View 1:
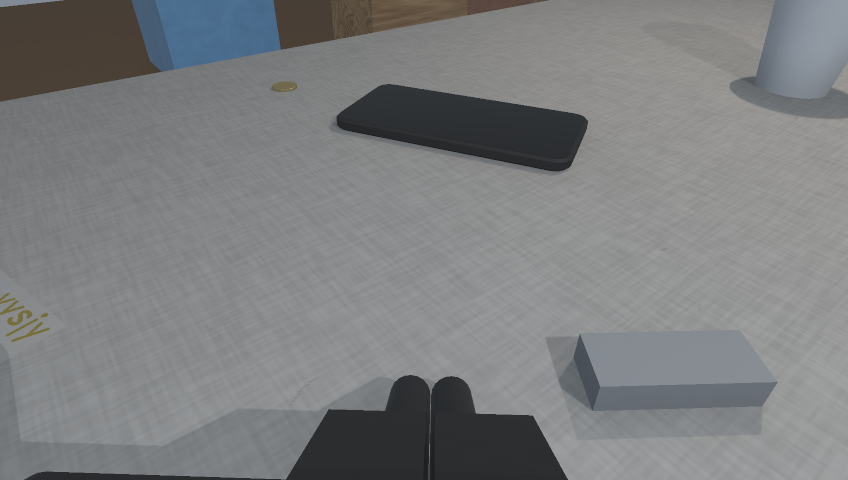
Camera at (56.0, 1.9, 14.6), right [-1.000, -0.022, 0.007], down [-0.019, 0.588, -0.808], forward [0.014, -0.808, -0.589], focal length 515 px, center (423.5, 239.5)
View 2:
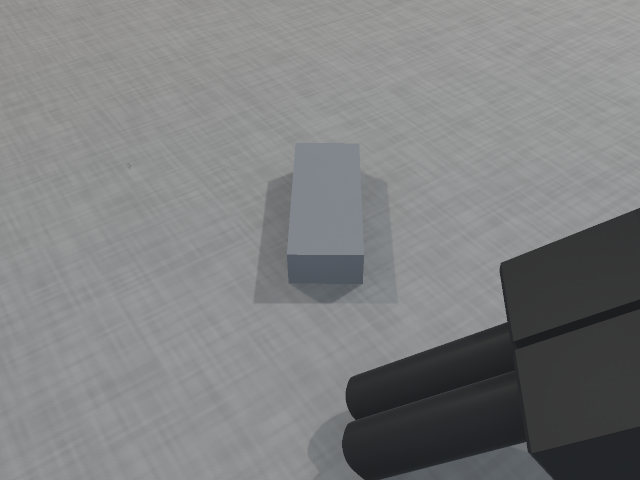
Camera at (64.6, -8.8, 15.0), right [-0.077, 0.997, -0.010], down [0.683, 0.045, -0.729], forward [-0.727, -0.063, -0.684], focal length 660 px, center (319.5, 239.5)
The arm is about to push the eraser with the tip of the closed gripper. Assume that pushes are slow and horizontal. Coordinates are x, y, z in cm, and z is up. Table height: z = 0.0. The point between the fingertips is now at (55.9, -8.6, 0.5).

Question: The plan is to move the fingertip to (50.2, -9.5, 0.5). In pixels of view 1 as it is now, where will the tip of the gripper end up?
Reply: (597, 380)

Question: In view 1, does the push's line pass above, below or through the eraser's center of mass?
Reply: Through it

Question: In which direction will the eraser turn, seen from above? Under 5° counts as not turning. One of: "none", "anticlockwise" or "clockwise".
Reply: none

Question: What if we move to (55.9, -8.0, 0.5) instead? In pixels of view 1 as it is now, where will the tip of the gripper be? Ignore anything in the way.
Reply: (430, 415)
